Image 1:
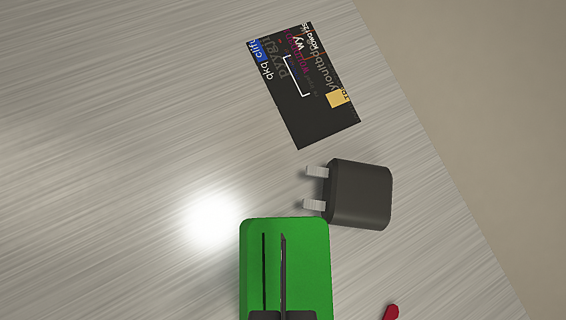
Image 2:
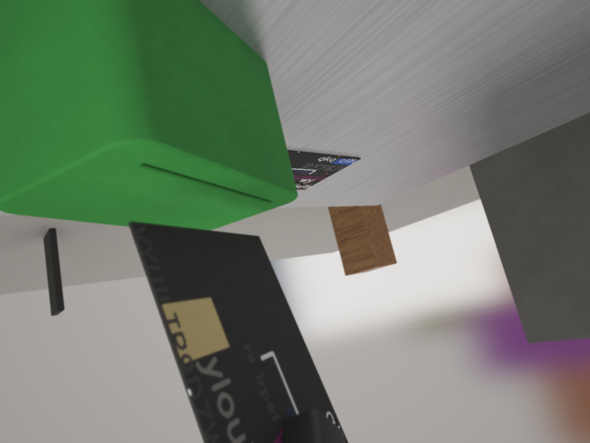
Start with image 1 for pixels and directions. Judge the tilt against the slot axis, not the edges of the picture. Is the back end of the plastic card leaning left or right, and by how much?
Left, 12°

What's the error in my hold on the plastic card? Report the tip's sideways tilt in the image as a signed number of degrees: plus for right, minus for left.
12°

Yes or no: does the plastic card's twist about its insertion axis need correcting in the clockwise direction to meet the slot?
No

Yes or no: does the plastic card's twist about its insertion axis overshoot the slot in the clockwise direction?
Yes

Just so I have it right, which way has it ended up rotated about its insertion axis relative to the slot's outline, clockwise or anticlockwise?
Clockwise

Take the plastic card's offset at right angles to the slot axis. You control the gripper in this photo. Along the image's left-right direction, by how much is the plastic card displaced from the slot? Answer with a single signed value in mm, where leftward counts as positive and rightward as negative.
-6.5 mm
